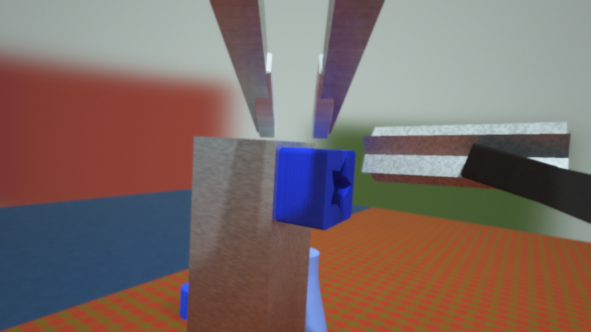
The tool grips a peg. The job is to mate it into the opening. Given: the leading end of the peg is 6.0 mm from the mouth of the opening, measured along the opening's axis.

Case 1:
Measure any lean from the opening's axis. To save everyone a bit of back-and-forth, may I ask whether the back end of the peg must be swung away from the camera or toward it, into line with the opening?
Away
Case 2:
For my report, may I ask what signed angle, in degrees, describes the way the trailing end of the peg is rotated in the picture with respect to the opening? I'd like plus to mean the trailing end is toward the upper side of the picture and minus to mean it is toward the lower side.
+2°
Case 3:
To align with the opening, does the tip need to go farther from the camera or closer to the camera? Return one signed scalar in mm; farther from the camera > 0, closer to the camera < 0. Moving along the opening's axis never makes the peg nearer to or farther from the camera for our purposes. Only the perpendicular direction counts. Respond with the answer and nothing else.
-13.5
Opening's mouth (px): (340, 187)
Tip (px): (371, 154)
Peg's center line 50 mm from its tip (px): (531, 157)
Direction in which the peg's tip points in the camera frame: [-0.83, -0.04, 0.56]
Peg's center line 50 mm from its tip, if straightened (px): (529, 164)
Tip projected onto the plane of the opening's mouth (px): (356, 153)
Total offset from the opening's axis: 18.9 mm
